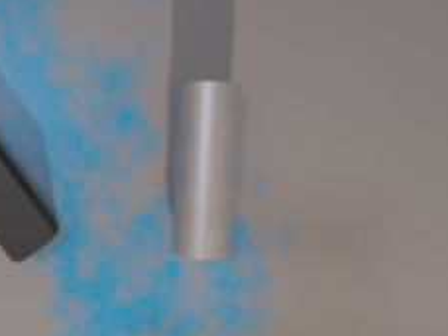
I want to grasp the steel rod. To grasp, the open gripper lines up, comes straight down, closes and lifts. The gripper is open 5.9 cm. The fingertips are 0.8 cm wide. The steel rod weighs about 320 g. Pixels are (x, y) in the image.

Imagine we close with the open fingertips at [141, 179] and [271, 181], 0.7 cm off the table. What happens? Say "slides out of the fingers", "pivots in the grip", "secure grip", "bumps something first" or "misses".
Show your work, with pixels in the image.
Way in: clear.
The fingers overlap it by 2.0 cm from their tips.
Width at the pads: 2.6 cm
Once gripped, the pads press on it head-on.
Weight: about 320 g
Center of mass: [205, 171], 0.4 cm horizontally from the middle of where it's gripped
The pads can hold that.
Answer: secure grip
